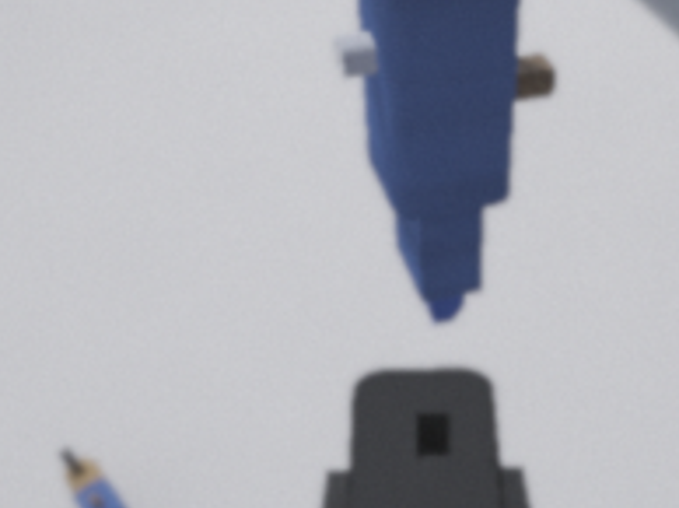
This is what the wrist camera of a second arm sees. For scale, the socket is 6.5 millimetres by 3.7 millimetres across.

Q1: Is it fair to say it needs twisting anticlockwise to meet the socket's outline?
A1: No

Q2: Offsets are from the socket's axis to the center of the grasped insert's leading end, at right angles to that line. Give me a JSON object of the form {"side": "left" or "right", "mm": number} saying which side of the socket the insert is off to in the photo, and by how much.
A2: {"side": "right", "mm": 0.6}

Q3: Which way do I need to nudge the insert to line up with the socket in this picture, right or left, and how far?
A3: Left, 0.6 mm

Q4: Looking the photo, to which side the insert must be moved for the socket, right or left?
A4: Left

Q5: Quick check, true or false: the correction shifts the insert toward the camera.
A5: True
